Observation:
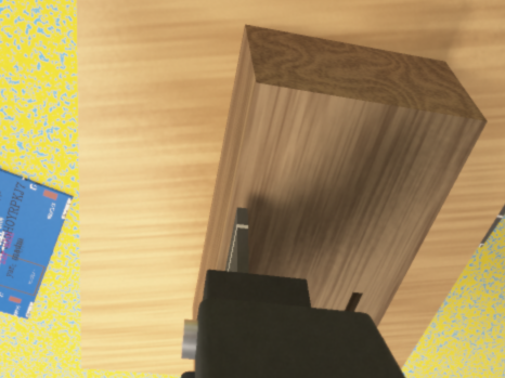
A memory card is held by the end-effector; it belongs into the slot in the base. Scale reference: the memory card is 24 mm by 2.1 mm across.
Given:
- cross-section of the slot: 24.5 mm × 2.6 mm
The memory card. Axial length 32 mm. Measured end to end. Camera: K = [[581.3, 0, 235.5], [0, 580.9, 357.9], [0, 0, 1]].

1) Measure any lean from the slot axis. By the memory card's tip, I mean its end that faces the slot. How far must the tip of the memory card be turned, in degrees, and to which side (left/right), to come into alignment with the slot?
5 degrees, left
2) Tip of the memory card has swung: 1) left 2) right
2
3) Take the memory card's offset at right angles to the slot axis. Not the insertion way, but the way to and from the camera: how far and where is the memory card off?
35.0 mm too close to the camera
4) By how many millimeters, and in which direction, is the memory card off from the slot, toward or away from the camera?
35.0 mm toward the camera
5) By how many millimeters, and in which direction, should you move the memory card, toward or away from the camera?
35.0 mm away from the camera
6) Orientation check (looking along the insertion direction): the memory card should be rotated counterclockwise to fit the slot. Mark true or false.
False
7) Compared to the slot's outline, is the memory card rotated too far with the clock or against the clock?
against
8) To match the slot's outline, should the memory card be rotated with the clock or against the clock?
with
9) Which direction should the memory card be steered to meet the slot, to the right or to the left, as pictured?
It should be steered to the right.
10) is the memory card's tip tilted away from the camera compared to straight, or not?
no
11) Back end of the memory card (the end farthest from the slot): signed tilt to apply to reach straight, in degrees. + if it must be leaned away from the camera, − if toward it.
-5°
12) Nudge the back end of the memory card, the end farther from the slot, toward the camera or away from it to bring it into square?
Toward the camera
